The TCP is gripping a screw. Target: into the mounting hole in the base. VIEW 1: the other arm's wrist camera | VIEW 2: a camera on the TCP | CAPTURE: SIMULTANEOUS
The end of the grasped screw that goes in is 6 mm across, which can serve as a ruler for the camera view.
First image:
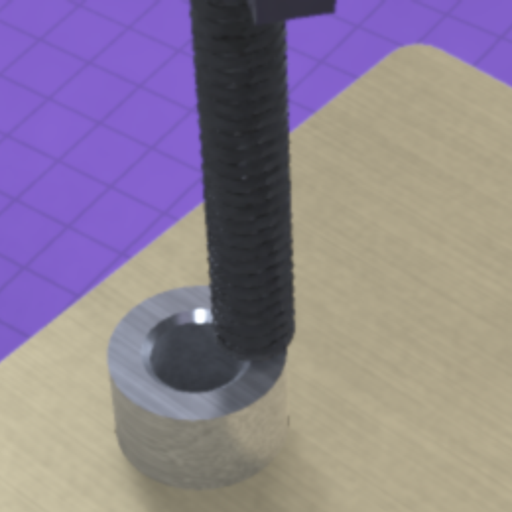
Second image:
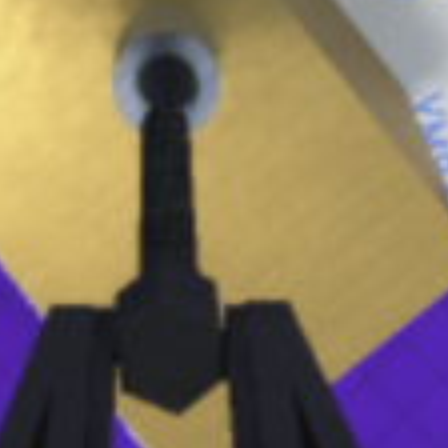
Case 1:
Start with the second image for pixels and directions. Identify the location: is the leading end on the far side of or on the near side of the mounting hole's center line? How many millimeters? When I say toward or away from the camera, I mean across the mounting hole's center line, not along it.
Far side, 4.2 mm

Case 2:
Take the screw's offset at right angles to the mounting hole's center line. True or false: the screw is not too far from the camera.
False

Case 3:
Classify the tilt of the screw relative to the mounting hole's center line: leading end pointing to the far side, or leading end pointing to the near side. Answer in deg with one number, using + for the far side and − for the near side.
1

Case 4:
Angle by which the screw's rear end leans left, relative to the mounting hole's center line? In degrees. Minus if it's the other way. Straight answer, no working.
0

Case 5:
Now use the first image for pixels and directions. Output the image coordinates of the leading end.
(254, 333)

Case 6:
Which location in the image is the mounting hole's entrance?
(197, 351)

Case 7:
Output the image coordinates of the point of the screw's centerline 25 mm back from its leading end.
(240, 57)

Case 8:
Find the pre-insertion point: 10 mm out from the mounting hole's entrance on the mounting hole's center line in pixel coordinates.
(190, 251)

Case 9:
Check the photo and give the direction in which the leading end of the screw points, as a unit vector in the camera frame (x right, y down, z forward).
[0.06, 0.59, 0.81]

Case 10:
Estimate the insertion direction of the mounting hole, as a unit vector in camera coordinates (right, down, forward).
[0.05, 0.59, 0.80]

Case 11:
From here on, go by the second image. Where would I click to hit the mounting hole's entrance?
(166, 86)

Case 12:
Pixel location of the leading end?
(165, 125)

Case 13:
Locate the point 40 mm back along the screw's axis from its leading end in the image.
(169, 337)

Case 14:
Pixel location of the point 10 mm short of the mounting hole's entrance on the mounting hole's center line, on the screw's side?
(167, 125)

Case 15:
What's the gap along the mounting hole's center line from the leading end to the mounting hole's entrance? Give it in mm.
1.1 mm

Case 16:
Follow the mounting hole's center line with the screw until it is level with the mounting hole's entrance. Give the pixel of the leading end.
(165, 121)

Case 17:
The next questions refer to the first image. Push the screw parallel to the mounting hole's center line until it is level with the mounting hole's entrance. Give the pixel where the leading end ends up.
(254, 344)

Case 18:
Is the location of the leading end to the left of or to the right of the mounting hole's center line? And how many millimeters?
Right, 4.1 mm
